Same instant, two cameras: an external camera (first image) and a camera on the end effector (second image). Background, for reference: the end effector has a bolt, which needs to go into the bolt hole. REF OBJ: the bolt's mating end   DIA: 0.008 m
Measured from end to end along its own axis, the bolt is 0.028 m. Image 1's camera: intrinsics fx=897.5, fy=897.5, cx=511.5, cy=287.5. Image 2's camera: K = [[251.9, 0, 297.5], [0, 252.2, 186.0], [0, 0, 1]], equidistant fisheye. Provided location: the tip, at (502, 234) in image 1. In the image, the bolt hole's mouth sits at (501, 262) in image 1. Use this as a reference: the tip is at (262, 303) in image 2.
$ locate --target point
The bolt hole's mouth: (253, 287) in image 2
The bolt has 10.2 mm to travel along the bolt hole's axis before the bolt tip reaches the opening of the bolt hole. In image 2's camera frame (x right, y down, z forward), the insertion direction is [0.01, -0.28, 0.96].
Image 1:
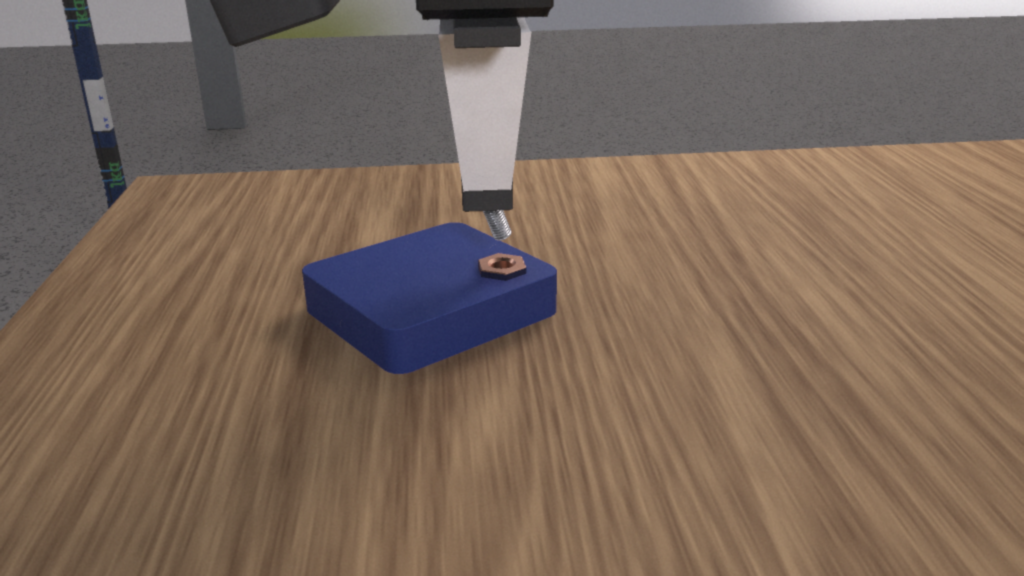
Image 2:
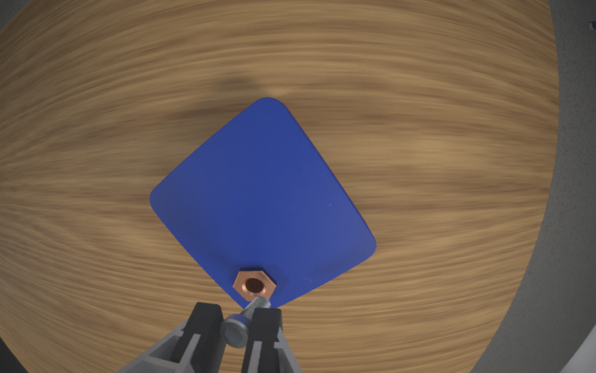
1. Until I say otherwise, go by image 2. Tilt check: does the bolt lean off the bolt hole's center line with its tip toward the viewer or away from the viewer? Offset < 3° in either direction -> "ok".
Away
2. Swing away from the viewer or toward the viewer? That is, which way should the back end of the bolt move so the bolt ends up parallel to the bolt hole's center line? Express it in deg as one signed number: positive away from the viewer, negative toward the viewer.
+14.5
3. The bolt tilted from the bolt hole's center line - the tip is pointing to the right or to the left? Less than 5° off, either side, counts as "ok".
Right
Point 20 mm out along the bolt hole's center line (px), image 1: (500, 217)
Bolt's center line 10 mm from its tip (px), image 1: (495, 215)
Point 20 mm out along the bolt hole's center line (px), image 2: (246, 317)
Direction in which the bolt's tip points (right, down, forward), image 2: [0.22, 0.02, 0.98]
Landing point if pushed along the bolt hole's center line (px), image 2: (265, 289)
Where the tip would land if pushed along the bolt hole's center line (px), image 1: (503, 257)
